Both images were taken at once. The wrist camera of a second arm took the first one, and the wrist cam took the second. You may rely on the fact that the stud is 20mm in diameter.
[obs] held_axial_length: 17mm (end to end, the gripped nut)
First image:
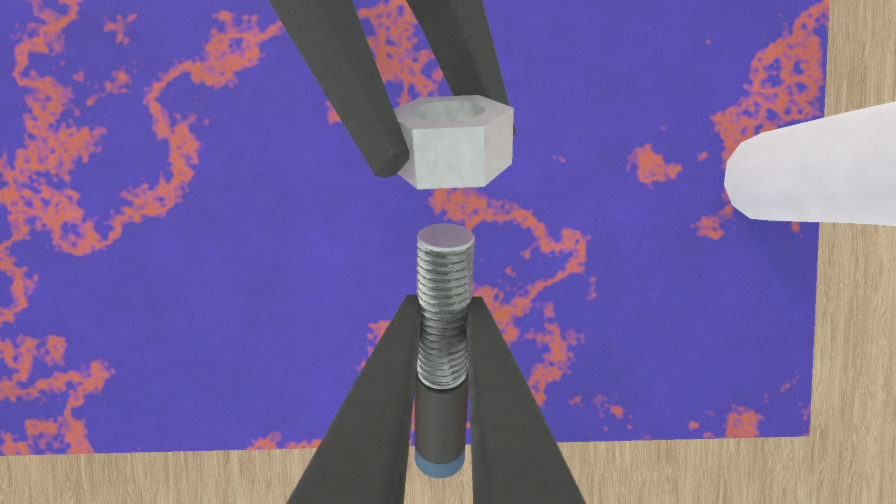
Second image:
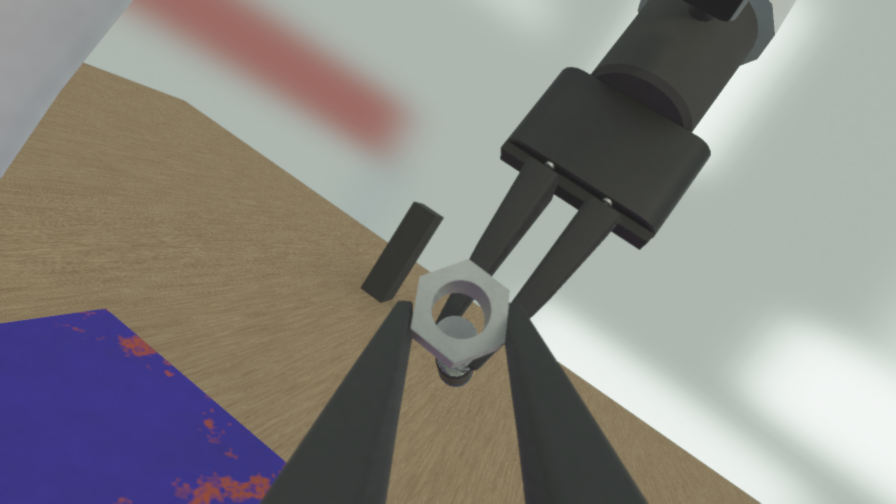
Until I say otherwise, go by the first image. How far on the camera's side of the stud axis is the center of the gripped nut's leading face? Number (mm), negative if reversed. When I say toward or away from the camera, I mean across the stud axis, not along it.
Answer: 2.5
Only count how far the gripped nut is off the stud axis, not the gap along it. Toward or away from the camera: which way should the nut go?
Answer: Away from the camera
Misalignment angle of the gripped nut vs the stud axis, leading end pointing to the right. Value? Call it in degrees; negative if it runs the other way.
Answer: 4
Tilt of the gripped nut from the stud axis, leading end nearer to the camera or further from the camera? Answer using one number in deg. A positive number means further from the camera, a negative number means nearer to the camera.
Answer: 3
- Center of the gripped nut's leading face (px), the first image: (450,166)
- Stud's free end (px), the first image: (445,235)
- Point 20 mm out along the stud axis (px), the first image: (447,178)
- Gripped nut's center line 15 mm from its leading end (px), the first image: (448,117)
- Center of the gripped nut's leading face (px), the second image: (457,319)
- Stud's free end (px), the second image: (455,337)
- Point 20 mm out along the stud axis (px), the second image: (455,328)
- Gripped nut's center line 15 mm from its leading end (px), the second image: (460,310)
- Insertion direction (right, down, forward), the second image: [0.02, 0.35, 0.94]
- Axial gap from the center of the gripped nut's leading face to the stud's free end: 24.6 mm
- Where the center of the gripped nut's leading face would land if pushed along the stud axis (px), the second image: (457,332)
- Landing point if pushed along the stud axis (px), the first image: (448,238)
